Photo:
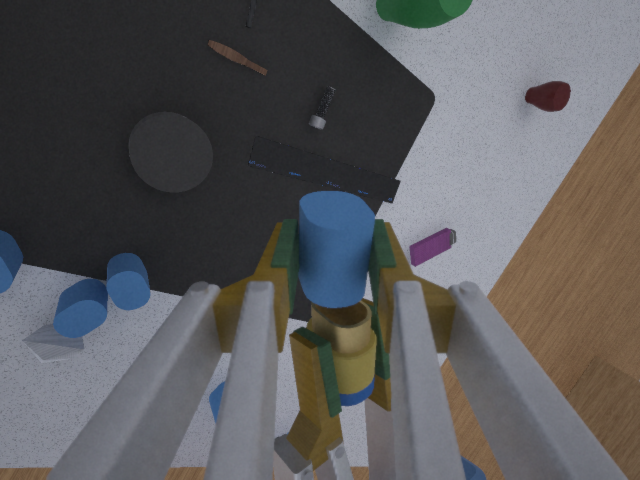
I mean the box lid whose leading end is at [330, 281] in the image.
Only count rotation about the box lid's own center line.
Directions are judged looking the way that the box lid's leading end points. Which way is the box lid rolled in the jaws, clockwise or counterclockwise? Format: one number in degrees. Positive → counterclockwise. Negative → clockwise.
+16.0
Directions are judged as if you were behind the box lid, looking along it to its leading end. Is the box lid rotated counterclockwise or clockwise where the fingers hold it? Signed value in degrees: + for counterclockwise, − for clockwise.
+16.0
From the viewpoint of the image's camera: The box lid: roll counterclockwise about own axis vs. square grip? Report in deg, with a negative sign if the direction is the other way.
+16.0
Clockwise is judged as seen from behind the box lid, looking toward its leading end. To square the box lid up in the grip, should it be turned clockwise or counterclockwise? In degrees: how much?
16.0° clockwise
